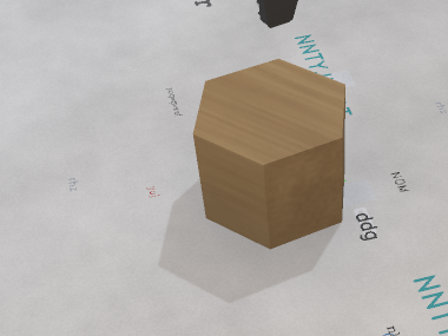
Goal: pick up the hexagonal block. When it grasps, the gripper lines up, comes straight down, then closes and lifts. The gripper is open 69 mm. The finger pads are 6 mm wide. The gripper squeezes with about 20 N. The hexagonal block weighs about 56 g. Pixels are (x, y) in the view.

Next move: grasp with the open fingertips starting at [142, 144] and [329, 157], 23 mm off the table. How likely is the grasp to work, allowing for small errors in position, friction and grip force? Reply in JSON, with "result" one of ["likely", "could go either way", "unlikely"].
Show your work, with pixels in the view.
Way in: a finger hits the hexagonal block at [330, 114].
Answer: {"result": "unlikely"}
